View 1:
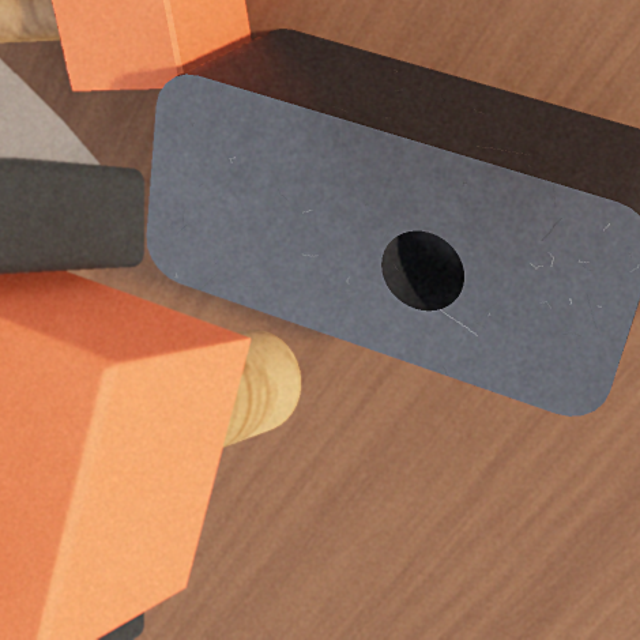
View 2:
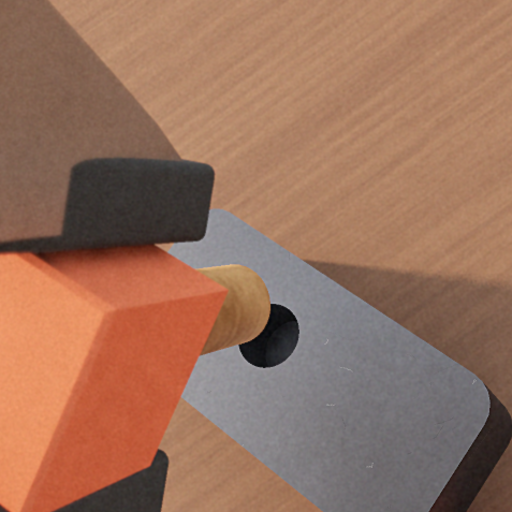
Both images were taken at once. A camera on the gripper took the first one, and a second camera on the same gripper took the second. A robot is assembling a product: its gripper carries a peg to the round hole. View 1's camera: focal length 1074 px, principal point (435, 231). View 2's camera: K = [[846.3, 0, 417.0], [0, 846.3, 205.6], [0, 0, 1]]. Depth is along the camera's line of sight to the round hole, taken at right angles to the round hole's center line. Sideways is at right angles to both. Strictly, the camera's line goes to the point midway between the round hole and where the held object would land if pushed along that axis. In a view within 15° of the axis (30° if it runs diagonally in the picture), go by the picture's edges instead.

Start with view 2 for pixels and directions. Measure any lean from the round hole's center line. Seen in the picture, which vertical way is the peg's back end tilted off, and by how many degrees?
Down, 21°

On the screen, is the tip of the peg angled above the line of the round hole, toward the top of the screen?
Yes

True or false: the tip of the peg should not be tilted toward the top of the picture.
True

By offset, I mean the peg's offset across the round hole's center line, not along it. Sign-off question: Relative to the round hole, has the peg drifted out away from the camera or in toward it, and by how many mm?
In toward the camera, 7.3 mm

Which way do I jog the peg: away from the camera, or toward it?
away
